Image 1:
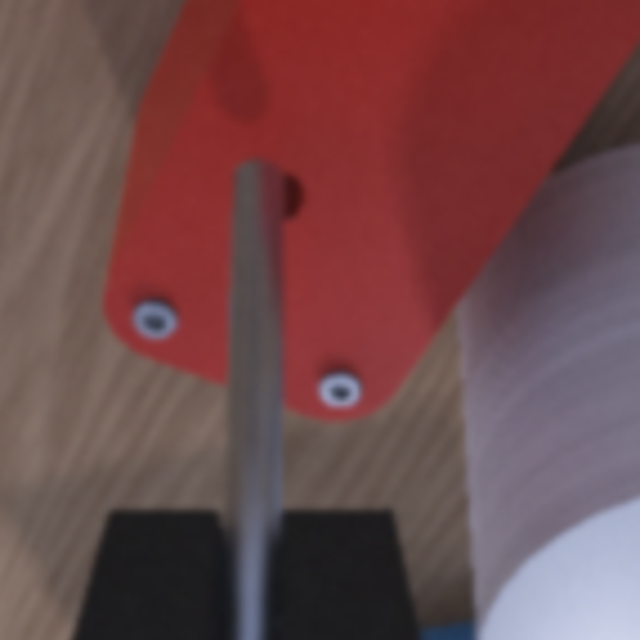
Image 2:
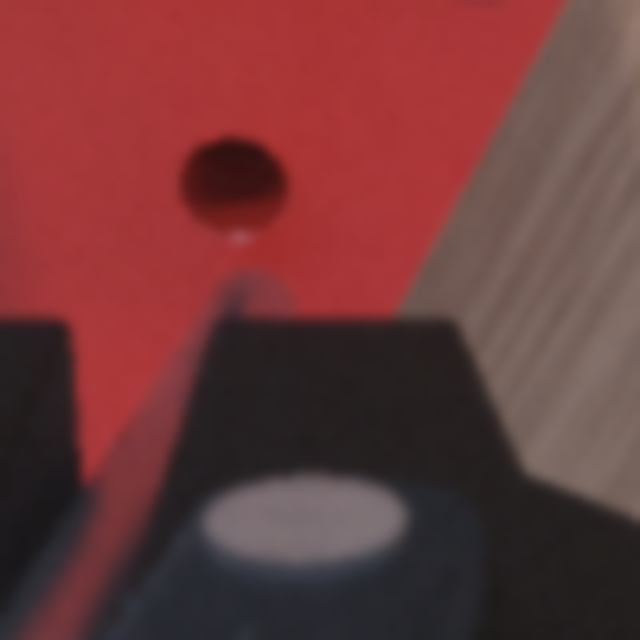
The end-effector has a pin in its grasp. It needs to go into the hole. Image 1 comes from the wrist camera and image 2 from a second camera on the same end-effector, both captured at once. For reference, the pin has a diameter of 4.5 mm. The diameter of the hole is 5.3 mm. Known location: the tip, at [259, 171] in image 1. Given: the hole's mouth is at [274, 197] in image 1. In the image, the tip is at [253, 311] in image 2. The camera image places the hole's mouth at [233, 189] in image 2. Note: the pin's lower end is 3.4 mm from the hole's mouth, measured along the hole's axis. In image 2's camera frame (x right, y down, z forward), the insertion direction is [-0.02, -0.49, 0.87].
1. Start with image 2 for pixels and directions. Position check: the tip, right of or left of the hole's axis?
right

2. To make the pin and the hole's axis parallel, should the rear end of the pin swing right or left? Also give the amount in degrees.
right, 4 degrees

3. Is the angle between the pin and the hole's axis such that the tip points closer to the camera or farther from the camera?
farther

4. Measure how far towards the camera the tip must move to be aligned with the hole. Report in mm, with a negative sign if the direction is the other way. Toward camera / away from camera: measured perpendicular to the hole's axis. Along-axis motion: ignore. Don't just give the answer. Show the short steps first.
Image 2: tip at [253, 311], hole at [233, 189]
Image 1: tip at [259, 171], hole at [274, 197]
Let g be the gap along the axis, d the offset away from image 2's camera, and s the offset to the right in image 2
s ≈ 2.0 mm
In image 2 it looks 5.7 mm out along the axis: 0.44 g + 0.9 d - 0.02 s = 5.7
In image 1 it looks -2.1 mm out along the axis: 0.58 g - 0.81 d - 0.08 s = -2.1
Solving: g = 3.3 mm, d = 4.8 mm
Answer: 4.8
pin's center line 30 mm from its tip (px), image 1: [253, 489]
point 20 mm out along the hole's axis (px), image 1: [264, 345]
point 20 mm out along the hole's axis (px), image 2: [194, 399]
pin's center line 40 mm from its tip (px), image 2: [122, 557]
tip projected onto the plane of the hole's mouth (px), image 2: [258, 278]
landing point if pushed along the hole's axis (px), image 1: [260, 148]
